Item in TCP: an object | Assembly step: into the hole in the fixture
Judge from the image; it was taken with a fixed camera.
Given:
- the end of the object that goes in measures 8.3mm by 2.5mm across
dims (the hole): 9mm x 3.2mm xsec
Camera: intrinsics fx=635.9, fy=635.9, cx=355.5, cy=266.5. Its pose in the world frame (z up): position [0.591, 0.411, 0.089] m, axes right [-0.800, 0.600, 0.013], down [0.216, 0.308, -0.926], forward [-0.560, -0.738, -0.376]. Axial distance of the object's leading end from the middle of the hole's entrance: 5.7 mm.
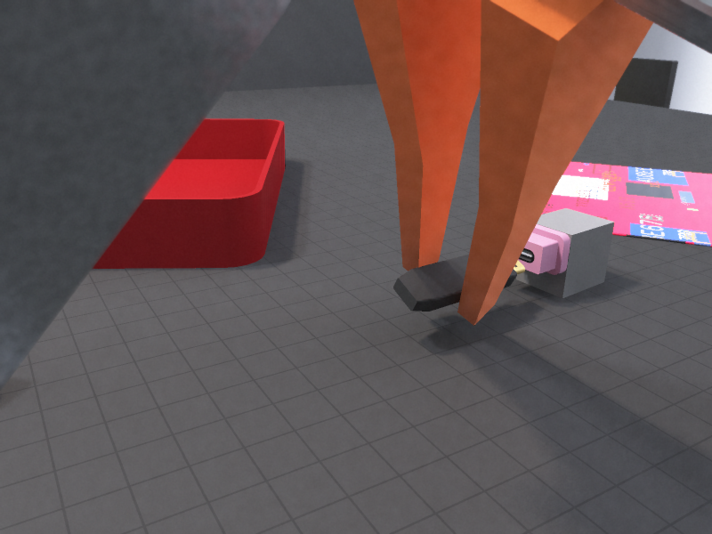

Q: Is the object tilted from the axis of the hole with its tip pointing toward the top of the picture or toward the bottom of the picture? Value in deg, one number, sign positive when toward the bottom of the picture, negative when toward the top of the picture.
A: 1.3
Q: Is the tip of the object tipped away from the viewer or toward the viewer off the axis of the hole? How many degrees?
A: away, 1.0 deg
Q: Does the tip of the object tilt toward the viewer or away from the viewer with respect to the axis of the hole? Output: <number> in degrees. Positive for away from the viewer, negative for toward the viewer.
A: 1.0
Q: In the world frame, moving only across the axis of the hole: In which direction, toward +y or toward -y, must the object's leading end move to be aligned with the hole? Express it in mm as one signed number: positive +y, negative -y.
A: -2.7
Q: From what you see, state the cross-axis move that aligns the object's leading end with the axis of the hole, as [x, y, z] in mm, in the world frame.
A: [0.0, -2.7, 0.9]
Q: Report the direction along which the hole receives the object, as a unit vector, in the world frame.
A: [-1.00, 0.00, 0.00]
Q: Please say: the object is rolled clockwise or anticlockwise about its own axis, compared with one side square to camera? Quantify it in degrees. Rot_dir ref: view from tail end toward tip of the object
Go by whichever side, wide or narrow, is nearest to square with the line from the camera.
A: anticlockwise, 33.5 deg
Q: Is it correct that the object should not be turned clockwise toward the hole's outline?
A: Yes
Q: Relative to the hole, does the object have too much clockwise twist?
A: Yes.
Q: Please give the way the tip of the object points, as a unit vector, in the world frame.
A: [-1.00, 0.00, -0.03]
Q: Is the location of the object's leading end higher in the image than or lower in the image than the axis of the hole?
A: lower
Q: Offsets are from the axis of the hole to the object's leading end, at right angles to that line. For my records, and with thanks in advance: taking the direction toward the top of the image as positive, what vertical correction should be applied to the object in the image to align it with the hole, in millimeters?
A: +2.2 mm
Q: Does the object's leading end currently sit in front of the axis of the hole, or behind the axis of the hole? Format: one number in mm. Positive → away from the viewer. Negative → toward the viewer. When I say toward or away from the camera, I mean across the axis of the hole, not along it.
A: -1.8
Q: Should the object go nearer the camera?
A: No
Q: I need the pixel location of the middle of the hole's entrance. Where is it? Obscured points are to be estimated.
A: (521, 253)
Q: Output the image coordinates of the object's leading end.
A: (516, 262)
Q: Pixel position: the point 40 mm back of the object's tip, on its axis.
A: (424, 288)
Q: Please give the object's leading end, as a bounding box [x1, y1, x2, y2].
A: [507, 252, 525, 272]
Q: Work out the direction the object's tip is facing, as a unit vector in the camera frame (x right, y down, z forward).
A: [0.80, -0.19, 0.57]
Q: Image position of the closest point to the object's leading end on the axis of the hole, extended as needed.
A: (510, 257)
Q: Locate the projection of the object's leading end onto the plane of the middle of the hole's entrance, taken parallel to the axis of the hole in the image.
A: (528, 258)
